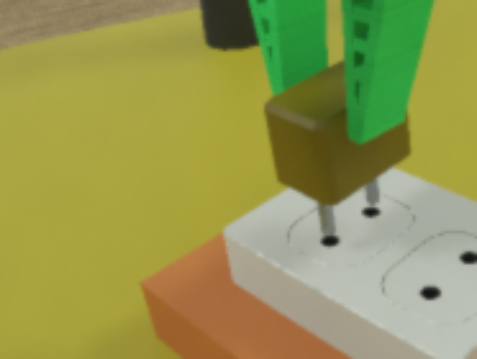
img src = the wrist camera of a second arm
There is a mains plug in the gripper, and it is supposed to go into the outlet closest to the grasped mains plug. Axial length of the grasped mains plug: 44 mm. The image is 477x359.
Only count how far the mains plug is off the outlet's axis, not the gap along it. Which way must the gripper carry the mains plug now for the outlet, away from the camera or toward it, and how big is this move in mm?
Away from the camera, 6 mm.

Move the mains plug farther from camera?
Yes

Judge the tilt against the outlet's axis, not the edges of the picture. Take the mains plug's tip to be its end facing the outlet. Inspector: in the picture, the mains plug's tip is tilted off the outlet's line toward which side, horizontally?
Right
